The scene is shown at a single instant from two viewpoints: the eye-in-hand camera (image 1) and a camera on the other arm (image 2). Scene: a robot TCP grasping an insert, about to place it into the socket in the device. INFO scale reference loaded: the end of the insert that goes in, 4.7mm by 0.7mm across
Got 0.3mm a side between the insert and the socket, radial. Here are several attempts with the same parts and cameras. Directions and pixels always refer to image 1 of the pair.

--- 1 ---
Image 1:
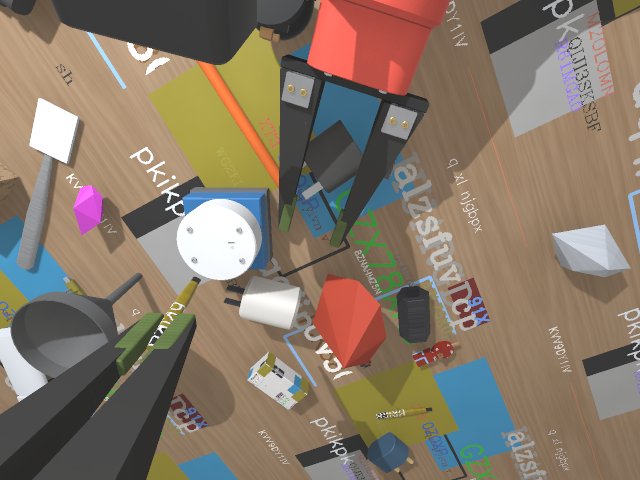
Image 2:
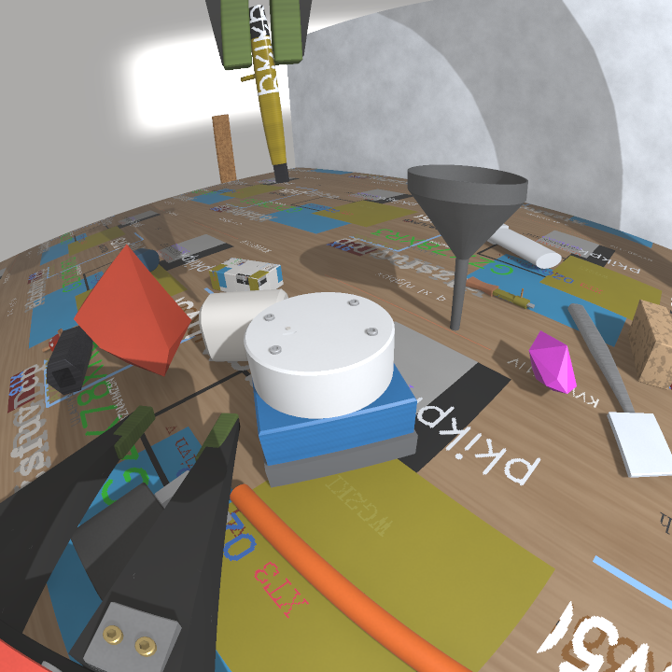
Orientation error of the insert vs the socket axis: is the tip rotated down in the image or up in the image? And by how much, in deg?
2 deg up
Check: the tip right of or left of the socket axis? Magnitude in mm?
4 mm left

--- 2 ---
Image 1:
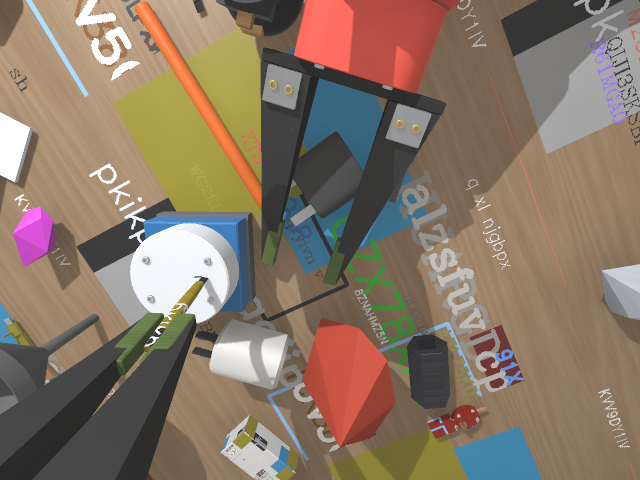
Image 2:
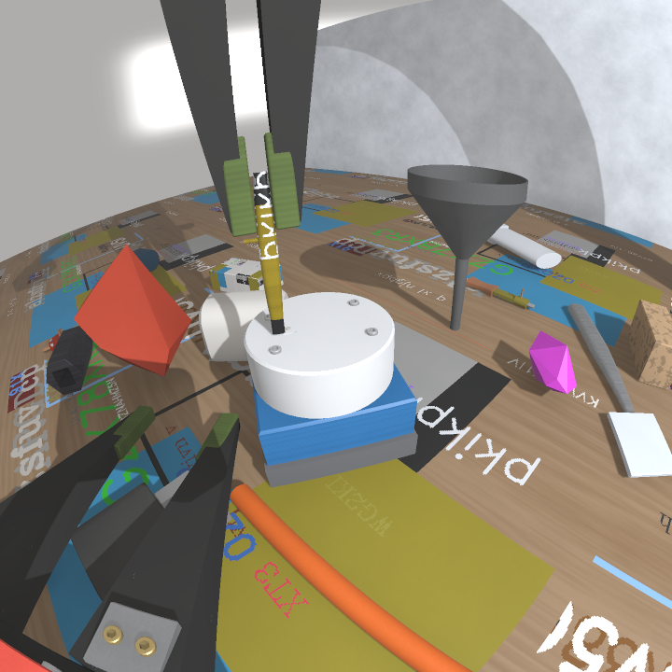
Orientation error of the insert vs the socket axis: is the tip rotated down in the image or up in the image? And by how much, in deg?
10 deg up
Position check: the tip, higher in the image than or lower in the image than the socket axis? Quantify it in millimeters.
0 mm
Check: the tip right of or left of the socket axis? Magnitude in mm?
4 mm right
